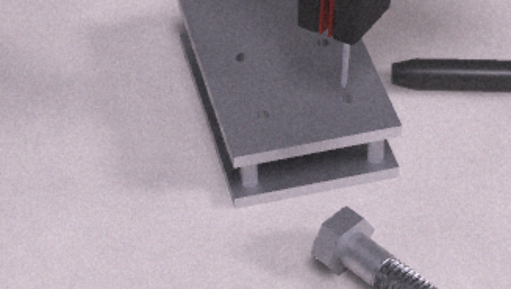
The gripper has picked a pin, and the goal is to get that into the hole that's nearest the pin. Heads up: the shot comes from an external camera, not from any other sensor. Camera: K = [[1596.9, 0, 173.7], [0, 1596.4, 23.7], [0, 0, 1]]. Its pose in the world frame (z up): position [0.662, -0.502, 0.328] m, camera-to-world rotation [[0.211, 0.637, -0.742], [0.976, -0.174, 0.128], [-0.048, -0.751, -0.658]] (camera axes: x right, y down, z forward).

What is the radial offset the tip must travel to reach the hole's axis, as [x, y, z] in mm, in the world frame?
[2.3, 0.5, 0.0]
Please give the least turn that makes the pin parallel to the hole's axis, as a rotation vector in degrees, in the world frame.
[4, 5, 0]
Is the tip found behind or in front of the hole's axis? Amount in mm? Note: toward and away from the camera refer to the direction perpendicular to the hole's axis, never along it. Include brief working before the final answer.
Tip at (343, 89), hole at (347, 99)
Gap along the axis ≈ 1.8 mm
Pushed straight in, it lands at (343, 93)
Its miss has a component of 5.0 px away from the viewer
Scale that way ≈ 2.51 px/mm
Offset = 5.0 / 2.51 = 2.0 mm
Answer: 2.0 mm behind
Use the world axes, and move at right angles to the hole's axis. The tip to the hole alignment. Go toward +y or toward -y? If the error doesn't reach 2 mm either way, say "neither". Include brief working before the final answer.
Move to the right ≈ 1.2 mm, along [0.31, 0.95, 0.00]
Move away from the viewer ≈ -2.0 mm, along [-0.95, 0.31, 0.00]
y: 1.2 × 0.95 + -2.0 × 0.31 = 0.5 mm
Answer: neither
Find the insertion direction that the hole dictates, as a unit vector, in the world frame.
[0.00, 0.00, -1.00]
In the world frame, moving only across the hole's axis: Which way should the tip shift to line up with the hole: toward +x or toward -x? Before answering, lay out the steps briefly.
Move to the right ≈ 1.2 mm, along [0.31, 0.95, 0.00]
Move away from the viewer ≈ -2.0 mm, along [-0.95, 0.31, 0.00]
x: 1.2 × 0.31 + -2.0 × -0.95 = 2.3 mm
Answer: +x
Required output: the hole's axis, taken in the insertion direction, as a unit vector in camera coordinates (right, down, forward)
[0.05, 0.75, 0.66]
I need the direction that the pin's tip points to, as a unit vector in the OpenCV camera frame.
[0.00, 0.81, 0.58]
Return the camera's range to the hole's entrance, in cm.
44.3 cm
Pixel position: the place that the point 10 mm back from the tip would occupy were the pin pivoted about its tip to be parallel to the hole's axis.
(344, 62)
